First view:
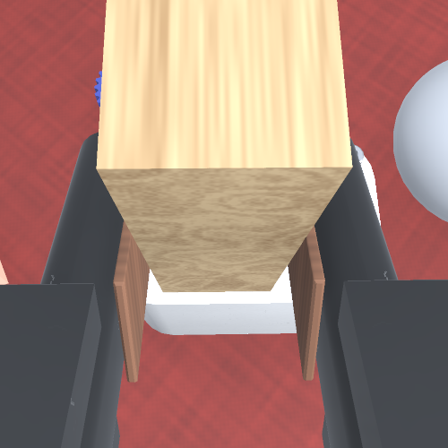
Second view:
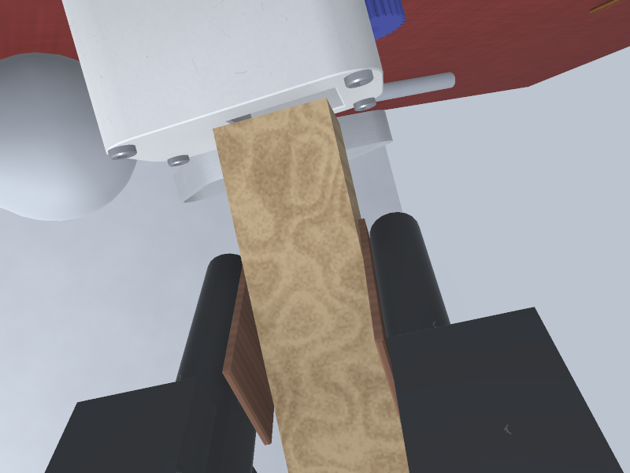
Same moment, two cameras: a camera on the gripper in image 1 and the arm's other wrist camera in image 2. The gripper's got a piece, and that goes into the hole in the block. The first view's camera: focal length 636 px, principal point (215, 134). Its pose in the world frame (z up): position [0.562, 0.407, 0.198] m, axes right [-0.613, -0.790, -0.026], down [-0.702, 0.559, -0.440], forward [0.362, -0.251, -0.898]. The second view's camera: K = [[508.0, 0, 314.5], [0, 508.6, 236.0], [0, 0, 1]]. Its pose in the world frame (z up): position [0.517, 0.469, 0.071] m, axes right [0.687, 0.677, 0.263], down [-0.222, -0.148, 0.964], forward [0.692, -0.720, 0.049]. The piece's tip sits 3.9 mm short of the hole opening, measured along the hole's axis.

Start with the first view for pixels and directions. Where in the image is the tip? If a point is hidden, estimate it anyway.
(216, 238)

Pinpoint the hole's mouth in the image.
(209, 208)

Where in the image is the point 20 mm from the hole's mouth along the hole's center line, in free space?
(206, 178)

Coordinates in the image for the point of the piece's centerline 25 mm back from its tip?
(217, 212)

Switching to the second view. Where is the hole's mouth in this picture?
(290, 113)

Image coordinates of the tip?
(281, 126)

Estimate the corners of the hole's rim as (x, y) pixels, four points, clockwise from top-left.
(228, 121), (334, 87), (344, 106), (255, 133)

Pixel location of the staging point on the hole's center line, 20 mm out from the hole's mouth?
(311, 191)

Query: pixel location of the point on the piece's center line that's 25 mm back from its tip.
(305, 230)

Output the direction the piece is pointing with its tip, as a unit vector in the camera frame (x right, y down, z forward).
[-0.22, -0.98, 0.03]

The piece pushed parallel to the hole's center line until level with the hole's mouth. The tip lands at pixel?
(277, 109)

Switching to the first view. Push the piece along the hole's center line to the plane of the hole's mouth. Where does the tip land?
(216, 243)

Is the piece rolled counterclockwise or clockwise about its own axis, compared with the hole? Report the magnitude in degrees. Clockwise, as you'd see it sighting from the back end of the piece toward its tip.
0°

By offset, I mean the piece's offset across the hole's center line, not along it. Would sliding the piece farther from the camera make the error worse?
No

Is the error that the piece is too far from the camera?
No

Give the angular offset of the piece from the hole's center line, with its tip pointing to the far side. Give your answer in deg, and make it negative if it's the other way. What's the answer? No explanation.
5

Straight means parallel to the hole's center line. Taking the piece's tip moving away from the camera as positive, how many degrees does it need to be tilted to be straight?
-5°

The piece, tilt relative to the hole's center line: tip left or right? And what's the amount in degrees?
1° left
